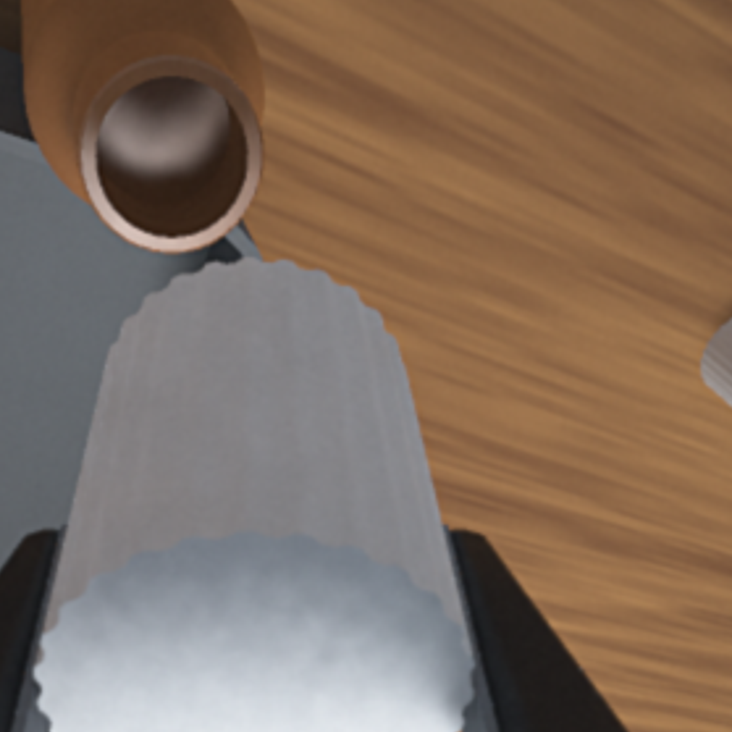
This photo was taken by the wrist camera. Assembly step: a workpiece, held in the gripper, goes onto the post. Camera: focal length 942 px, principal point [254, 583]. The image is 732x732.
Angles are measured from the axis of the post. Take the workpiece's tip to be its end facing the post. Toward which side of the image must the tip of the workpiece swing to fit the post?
Left
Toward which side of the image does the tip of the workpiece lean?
Right
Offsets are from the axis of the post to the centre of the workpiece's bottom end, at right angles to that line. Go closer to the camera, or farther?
Closer.
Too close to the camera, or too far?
Too far.
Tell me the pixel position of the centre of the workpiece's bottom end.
[254, 404]
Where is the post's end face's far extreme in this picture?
[206, 247]
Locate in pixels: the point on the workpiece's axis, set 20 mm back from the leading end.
[254, 570]
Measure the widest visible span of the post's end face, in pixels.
198
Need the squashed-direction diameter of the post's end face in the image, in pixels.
186
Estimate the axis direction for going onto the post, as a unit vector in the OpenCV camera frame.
[-0.19, -0.64, 0.75]
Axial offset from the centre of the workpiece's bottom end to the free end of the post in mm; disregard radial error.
38 mm
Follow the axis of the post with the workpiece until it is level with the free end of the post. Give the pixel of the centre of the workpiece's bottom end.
[188, 232]
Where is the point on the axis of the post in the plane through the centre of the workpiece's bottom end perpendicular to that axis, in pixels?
[237, 317]
